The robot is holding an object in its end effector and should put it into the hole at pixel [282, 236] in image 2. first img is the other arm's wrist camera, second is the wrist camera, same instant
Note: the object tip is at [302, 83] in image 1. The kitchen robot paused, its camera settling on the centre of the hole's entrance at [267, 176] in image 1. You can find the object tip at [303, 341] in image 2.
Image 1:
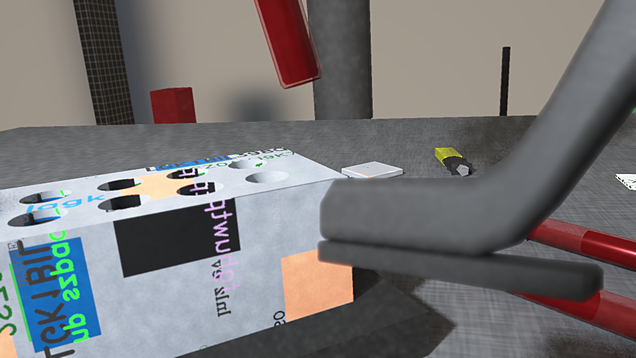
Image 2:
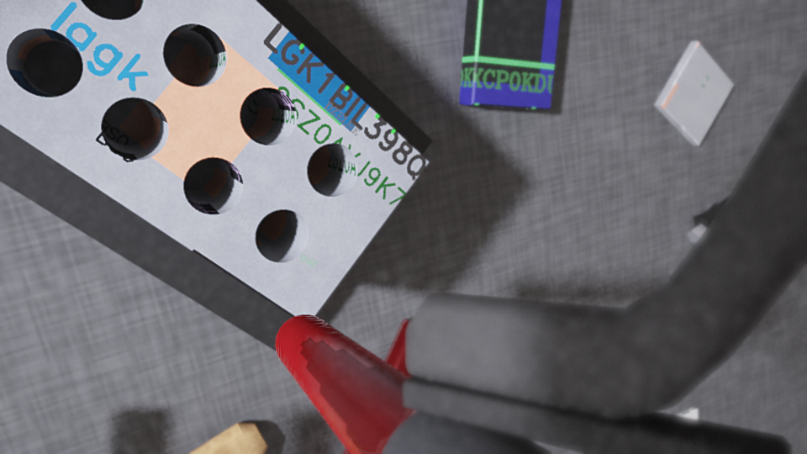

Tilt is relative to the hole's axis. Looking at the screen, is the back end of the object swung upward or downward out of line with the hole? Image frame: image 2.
upward

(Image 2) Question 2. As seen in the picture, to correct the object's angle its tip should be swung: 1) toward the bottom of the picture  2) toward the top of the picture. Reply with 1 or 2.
2

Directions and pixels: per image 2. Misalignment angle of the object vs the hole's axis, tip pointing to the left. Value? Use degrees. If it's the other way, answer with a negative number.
-6

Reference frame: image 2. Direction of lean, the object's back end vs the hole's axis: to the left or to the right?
Left

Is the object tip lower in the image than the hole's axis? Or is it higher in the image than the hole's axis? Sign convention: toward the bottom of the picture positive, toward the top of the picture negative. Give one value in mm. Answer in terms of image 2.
14.3

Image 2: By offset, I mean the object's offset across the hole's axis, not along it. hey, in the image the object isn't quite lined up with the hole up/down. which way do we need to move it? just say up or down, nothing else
up

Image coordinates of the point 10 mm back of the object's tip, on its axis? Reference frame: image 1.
[290, 41]

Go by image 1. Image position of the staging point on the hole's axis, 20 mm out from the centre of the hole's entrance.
[260, 102]

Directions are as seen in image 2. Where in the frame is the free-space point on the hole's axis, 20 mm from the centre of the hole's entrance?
[310, 258]

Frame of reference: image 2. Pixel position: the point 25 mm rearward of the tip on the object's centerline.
[334, 370]

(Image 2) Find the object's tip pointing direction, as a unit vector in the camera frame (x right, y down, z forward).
[-0.33, 0.00, 0.94]

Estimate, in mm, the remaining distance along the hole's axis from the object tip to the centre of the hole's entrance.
24.9 mm

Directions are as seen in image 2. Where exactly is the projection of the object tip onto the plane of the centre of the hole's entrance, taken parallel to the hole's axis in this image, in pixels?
[269, 301]

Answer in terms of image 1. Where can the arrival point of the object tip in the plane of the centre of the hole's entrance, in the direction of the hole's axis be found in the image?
[309, 183]
